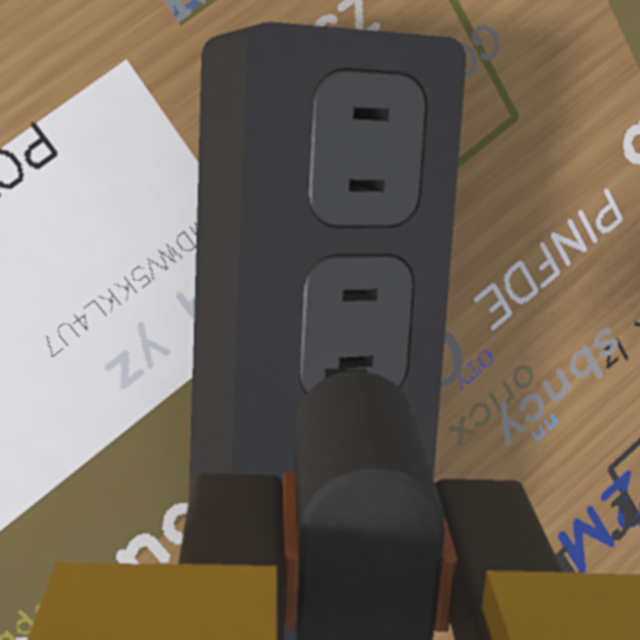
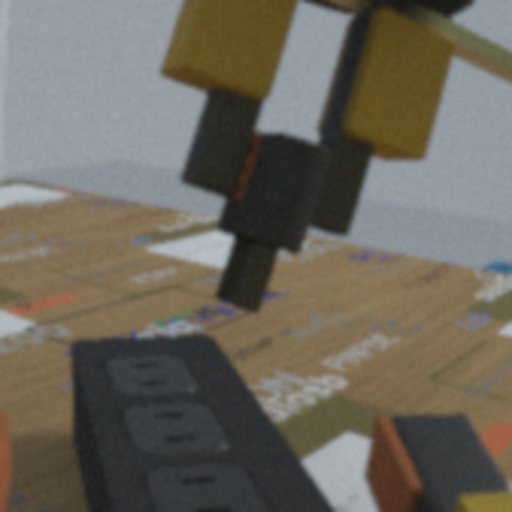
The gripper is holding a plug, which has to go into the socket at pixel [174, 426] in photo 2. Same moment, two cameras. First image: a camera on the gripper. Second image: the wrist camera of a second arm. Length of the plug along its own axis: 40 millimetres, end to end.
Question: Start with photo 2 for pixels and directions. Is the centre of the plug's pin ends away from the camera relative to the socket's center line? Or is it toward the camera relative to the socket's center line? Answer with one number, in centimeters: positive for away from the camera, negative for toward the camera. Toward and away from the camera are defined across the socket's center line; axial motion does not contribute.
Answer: +0.9
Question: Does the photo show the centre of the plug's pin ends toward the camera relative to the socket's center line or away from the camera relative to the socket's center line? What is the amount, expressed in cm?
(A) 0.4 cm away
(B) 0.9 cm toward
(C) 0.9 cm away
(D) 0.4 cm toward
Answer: C
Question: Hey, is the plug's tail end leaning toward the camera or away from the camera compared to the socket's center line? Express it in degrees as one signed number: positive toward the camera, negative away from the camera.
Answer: -15
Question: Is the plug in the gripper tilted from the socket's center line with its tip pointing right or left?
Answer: Left
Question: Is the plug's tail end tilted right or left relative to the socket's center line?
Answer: Right
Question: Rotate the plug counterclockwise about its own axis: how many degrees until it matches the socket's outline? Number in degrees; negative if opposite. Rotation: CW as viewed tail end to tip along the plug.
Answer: -3
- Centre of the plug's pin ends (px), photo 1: (343, 409)
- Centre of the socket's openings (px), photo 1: (358, 328)
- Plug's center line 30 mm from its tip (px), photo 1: (361, 532)
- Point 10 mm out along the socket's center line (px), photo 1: (382, 342)
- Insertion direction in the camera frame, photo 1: [-0.34, -0.17, 0.93]
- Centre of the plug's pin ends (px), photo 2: (235, 306)
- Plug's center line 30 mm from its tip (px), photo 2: (275, 182)
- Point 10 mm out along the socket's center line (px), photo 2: (175, 386)
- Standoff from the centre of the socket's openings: 2.7 cm
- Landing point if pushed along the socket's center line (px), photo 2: (230, 412)
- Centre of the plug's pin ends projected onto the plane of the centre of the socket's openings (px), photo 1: (282, 361)
